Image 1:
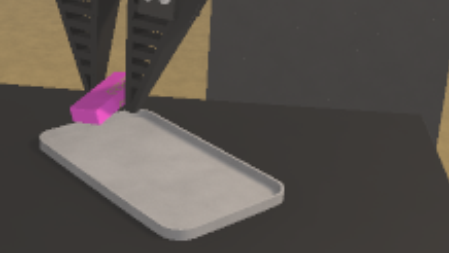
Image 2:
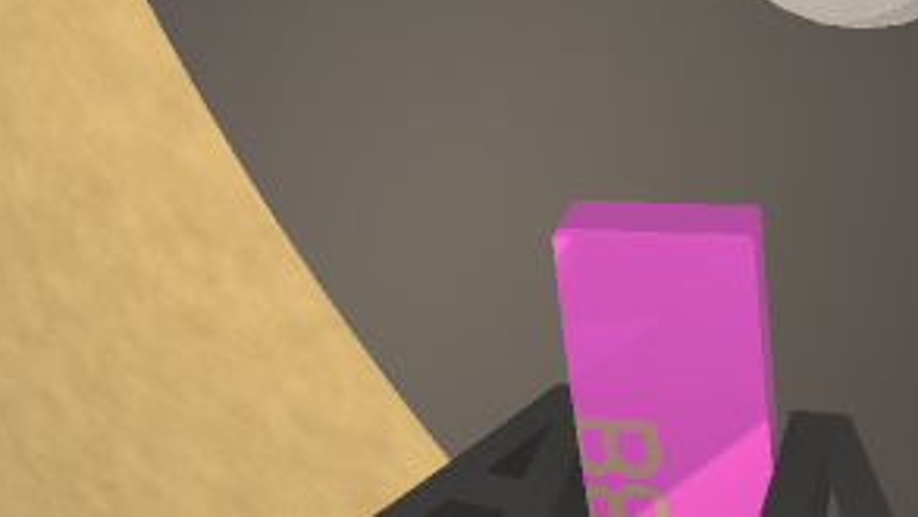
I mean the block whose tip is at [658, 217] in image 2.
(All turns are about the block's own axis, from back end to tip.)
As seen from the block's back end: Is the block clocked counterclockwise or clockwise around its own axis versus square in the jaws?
Clockwise
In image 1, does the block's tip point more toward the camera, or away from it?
Toward
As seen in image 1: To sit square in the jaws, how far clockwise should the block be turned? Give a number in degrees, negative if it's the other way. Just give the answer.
10
